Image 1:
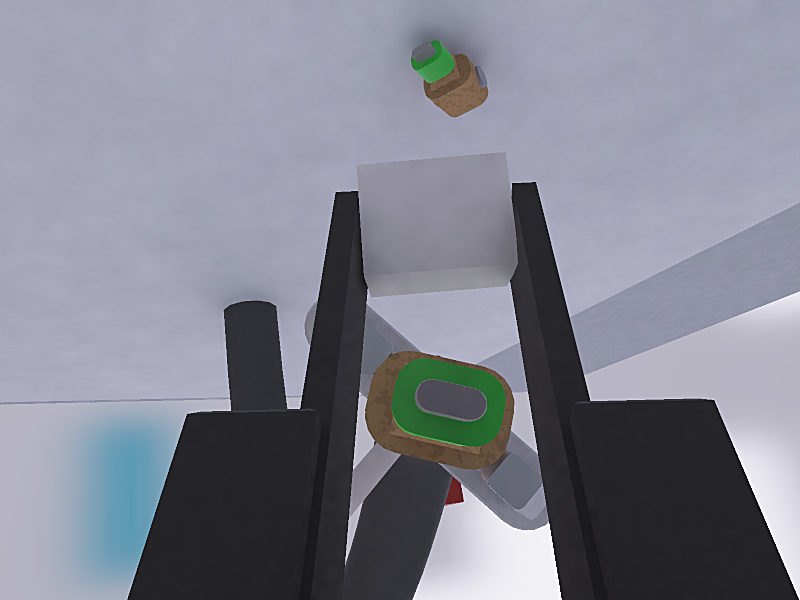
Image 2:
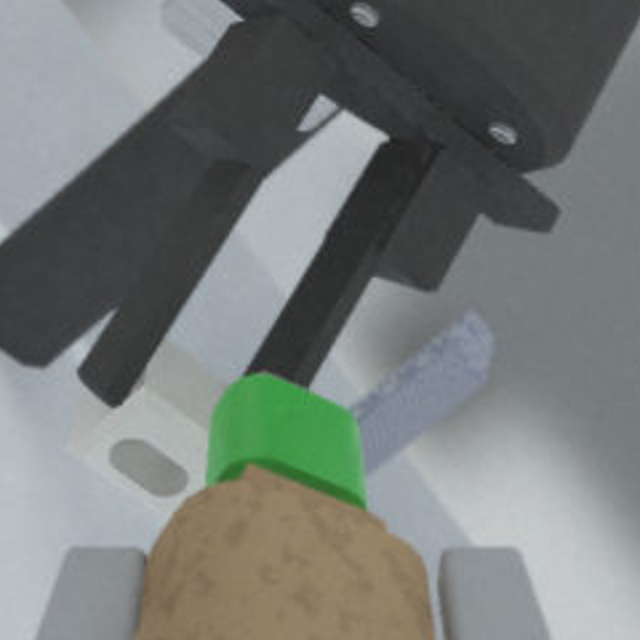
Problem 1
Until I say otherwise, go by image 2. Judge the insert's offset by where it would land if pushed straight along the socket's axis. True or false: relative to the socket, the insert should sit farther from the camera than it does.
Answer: True
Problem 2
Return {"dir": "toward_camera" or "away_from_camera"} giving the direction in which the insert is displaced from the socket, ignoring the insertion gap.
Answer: {"dir": "toward_camera"}
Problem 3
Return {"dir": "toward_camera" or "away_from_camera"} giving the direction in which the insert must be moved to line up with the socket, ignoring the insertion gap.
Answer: {"dir": "away_from_camera"}
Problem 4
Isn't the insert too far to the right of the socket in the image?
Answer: Yes
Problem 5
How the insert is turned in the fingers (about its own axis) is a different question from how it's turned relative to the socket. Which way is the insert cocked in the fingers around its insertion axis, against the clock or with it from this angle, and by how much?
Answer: With the clock, 29°
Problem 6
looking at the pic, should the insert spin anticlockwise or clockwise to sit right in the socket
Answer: clockwise
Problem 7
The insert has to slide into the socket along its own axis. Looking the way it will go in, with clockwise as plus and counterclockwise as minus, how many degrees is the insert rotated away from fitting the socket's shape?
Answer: -17°
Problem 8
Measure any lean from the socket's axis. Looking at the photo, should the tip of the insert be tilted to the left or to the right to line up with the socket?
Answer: To the left.
